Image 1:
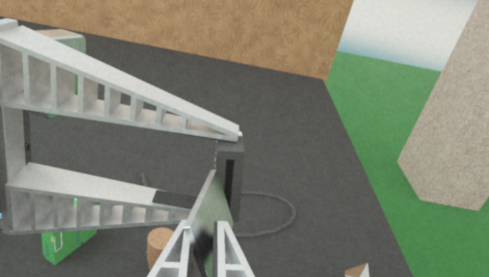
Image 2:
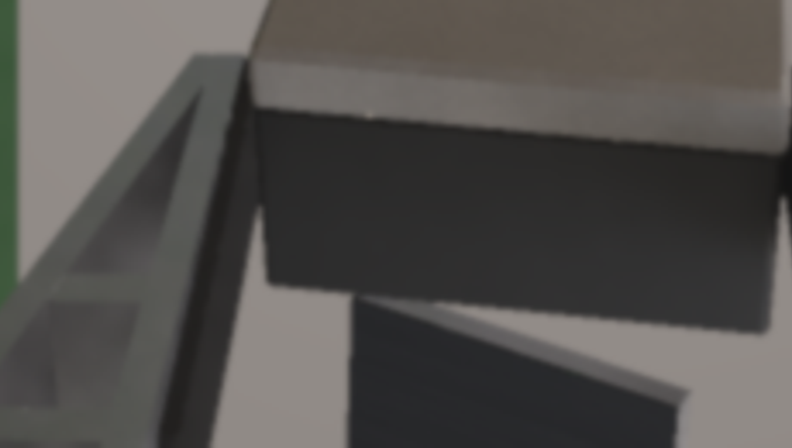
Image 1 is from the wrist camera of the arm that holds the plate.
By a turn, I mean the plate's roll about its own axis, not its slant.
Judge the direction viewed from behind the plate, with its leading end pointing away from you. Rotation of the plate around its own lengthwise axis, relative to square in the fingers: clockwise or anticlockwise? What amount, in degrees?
19° anticlockwise
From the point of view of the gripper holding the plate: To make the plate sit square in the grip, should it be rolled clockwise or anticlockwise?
Clockwise
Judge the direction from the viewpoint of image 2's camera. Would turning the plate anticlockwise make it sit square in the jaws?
Yes
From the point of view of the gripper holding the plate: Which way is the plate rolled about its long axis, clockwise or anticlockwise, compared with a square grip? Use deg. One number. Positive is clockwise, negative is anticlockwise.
-19
